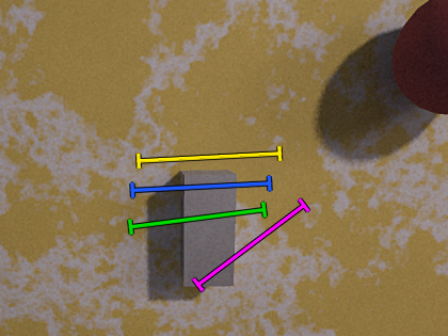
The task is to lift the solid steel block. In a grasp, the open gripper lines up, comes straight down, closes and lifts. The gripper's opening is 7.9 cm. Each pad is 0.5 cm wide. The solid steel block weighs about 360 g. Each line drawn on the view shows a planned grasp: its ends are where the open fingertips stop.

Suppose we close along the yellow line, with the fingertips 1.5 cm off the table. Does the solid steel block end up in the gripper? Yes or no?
No
